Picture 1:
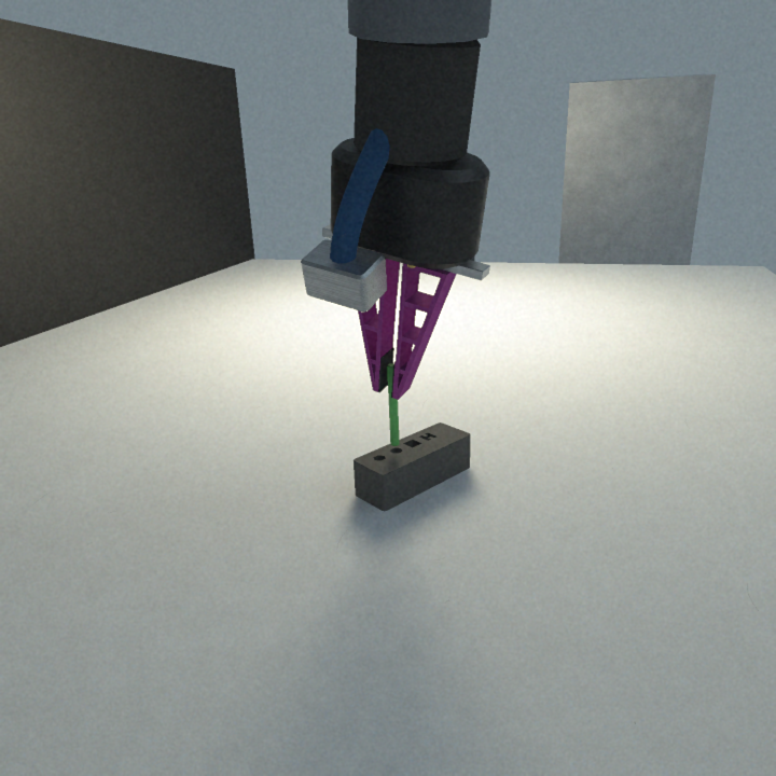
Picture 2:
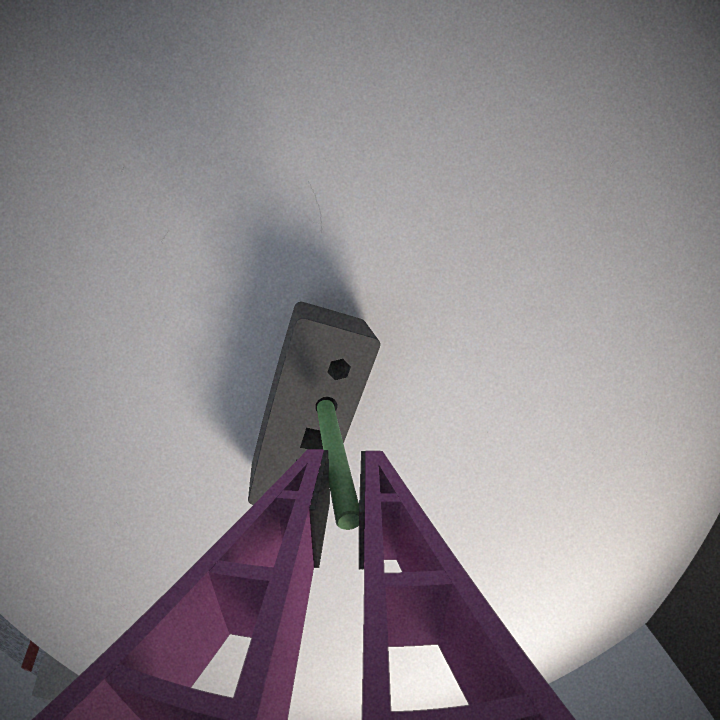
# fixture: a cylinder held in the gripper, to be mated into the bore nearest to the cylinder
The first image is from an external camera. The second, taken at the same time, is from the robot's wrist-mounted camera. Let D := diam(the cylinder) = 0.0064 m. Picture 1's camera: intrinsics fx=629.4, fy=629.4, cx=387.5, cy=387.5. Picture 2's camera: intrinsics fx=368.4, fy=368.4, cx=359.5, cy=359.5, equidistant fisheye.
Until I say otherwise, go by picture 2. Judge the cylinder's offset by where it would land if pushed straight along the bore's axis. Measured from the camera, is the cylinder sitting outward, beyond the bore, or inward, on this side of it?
Inward
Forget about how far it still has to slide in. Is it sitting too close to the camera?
Yes
